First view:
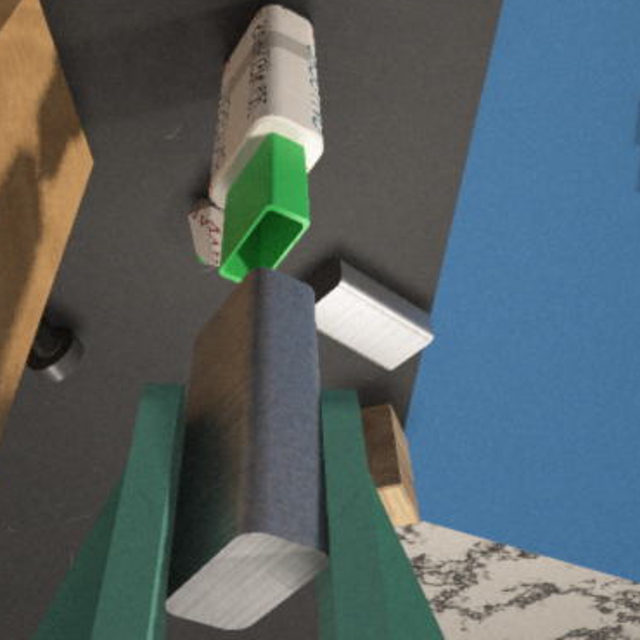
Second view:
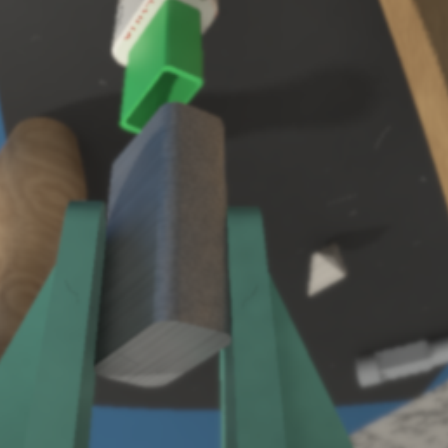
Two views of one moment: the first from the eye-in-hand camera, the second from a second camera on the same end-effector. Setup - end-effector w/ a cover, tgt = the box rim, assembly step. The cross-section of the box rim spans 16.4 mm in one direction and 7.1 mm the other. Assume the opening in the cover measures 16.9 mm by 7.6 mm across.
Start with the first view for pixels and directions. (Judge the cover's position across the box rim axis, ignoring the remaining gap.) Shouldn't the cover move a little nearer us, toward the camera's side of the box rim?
Yes
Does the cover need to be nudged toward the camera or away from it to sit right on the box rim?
Toward it
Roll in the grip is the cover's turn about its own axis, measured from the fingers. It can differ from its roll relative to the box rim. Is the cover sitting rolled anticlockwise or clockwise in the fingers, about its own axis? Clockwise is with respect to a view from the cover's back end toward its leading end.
Clockwise
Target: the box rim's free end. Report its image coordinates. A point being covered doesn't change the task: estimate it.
(263, 248)
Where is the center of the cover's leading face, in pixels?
(252, 317)
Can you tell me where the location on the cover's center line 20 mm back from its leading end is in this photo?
(248, 451)
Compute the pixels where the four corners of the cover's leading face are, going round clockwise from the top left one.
(256, 260), (321, 288), (249, 368), (188, 344)
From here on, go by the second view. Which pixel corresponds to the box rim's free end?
(160, 104)
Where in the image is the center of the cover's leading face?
(166, 146)
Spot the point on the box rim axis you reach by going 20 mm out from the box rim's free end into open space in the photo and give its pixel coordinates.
(156, 201)
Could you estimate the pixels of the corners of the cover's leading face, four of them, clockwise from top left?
(169, 95), (230, 120), (163, 190), (107, 169)
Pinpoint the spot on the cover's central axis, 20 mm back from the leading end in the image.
(162, 259)
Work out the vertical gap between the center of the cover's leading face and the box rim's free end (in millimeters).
11.3
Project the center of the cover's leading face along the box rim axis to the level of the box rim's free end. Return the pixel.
(168, 94)
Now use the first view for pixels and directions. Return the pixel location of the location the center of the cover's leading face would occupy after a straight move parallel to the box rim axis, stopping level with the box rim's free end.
(254, 259)
